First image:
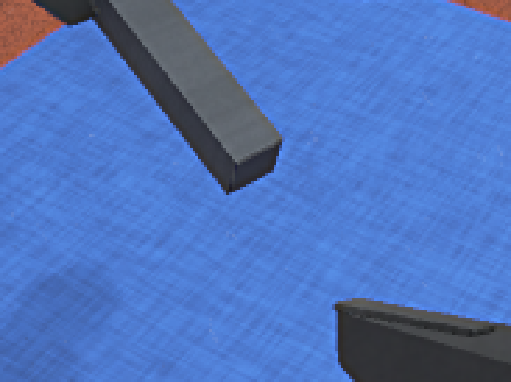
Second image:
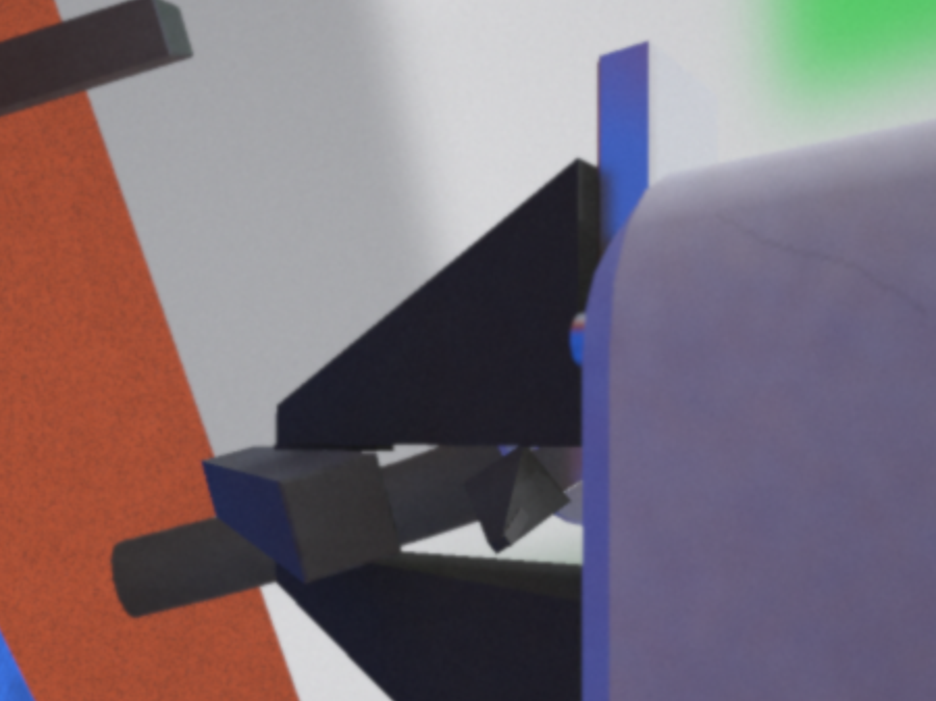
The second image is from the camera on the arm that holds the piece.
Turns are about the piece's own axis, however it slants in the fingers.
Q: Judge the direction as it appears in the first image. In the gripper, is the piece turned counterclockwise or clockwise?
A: Clockwise

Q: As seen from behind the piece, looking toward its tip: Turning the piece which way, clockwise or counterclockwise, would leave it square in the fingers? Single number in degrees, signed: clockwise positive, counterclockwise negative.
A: 15

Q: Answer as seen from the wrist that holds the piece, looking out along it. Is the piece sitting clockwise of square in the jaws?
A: No

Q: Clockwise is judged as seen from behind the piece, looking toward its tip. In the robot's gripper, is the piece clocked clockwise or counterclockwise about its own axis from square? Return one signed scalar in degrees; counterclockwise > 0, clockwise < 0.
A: 15
